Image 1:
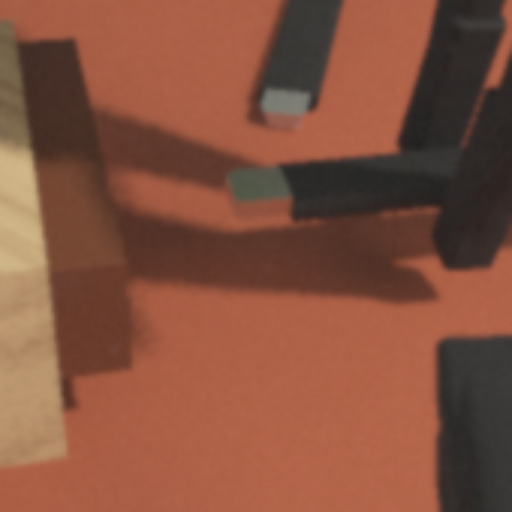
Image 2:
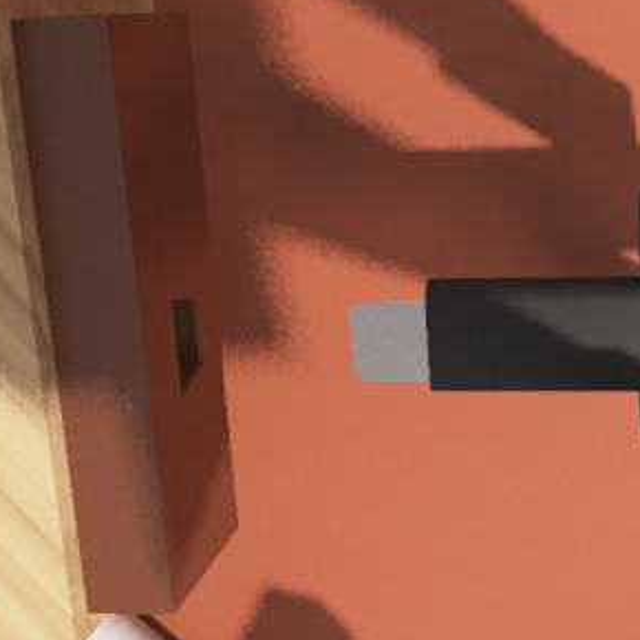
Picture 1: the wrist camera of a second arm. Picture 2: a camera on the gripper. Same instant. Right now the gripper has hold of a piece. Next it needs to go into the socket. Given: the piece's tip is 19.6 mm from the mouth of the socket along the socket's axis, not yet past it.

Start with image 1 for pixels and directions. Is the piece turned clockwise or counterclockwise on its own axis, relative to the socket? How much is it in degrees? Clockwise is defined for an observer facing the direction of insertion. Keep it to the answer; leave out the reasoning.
0.0°

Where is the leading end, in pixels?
[230, 197]

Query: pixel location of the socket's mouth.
[104, 206]

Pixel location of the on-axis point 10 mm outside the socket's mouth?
[170, 200]

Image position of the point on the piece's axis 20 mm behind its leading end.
[351, 185]

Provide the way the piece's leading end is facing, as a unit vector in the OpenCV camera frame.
[-0.96, 0.11, -0.27]

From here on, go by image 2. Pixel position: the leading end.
[355, 335]

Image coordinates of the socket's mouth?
[188, 337]

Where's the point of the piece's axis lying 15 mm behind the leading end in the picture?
[484, 334]

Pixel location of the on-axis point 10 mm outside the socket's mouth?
[273, 337]

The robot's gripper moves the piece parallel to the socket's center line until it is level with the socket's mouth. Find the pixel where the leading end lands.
[190, 336]

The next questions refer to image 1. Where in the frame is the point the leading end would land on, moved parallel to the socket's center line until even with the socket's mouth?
[104, 209]

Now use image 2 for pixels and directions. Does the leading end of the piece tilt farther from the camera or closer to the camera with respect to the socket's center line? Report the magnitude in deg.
0.1° farther
